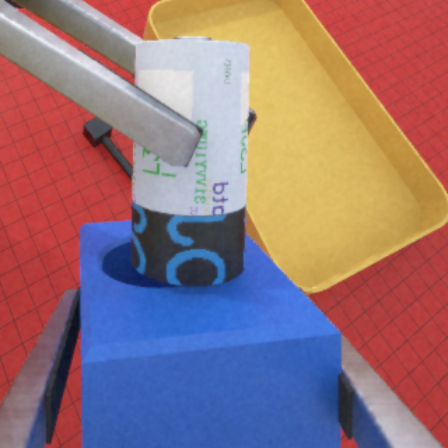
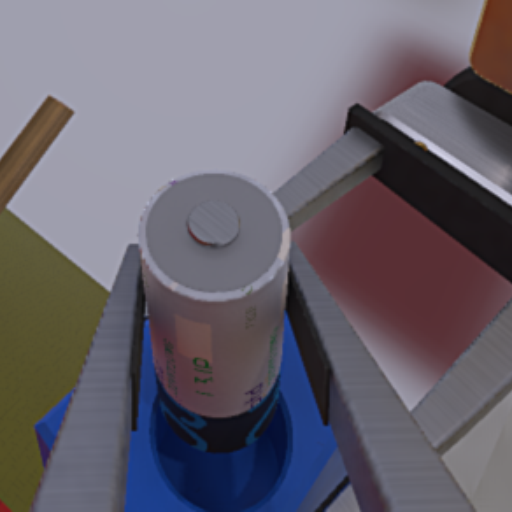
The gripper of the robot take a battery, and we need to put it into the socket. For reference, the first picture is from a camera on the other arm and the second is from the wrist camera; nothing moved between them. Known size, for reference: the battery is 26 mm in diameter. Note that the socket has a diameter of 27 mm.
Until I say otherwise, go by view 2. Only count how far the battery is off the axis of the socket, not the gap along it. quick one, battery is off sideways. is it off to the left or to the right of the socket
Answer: to the left

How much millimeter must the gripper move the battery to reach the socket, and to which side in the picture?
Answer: 1.4 mm to the right

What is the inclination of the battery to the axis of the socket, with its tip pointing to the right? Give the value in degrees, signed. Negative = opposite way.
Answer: +3.1

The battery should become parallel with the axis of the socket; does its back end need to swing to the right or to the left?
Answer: right

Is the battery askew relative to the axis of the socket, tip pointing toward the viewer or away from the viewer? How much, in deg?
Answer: away, 0.7°

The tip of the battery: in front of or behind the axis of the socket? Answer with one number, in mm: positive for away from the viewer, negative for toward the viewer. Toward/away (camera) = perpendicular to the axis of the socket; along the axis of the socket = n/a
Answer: +7.7

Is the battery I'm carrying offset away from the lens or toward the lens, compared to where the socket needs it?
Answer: It's offset away from the lens.
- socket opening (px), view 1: (158, 256)
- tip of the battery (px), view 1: (187, 261)
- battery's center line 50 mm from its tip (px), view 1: (192, 43)
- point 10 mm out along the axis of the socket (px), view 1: (158, 215)
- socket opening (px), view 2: (221, 425)
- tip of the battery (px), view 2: (217, 381)
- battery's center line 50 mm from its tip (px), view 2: (213, 226)
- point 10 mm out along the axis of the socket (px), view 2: (223, 399)
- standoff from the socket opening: 0.8 mm
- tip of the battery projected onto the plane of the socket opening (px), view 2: (217, 383)
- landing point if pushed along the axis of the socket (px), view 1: (187, 264)

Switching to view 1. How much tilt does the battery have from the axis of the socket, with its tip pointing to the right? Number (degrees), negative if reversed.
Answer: -1.5
